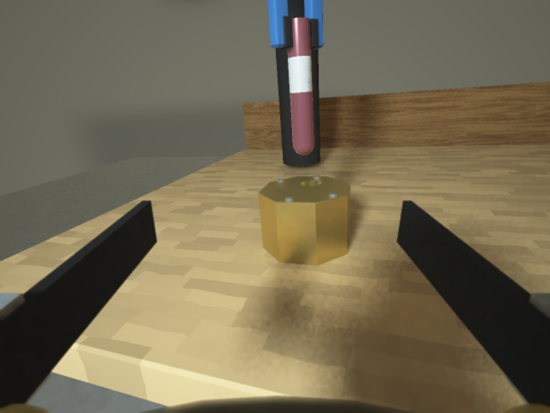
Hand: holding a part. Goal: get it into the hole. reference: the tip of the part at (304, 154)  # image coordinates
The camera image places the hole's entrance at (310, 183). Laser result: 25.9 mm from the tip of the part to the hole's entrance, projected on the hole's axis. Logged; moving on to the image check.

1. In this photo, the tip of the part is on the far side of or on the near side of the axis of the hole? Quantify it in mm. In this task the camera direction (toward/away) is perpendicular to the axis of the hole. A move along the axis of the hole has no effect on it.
Hard to tell from this view: somewhere between 14 mm to the near side and 0 mm. A closer look or another angle would help.
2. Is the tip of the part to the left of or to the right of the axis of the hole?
left
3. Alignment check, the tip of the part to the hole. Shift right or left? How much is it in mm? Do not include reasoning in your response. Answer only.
right, 5 mm
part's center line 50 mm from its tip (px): (301, 90)
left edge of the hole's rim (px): (300, 183)
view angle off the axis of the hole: 74°
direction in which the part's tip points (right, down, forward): [0.08, 0.94, 0.33]
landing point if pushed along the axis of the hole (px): (305, 184)
